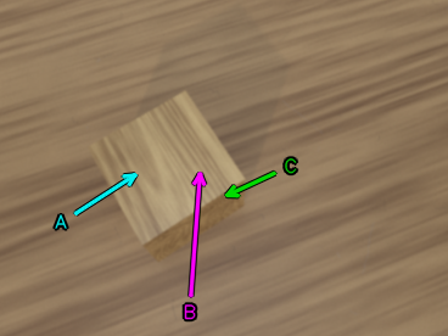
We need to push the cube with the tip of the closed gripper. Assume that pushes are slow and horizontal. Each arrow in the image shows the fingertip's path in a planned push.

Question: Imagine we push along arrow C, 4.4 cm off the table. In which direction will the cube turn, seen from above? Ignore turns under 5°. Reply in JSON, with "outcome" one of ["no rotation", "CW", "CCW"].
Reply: {"outcome": "CW"}
